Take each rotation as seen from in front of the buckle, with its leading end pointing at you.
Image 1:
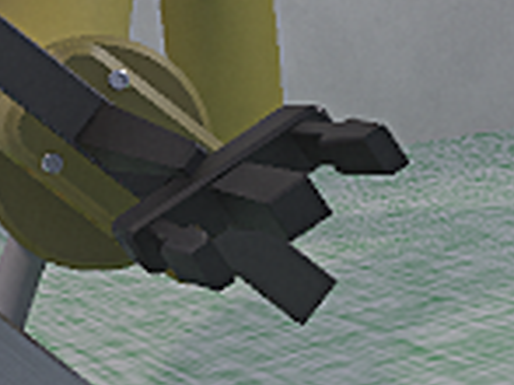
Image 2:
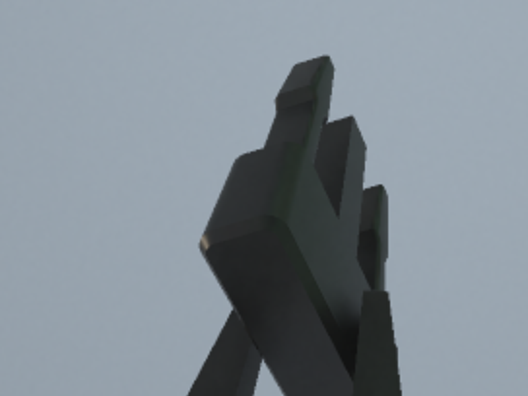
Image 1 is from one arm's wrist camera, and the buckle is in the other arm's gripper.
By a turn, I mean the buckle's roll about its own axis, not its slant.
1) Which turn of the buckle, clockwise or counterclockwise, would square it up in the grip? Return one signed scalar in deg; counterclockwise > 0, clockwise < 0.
18
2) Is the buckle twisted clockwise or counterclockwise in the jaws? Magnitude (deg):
Clockwise, 18°
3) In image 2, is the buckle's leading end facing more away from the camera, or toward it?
Away
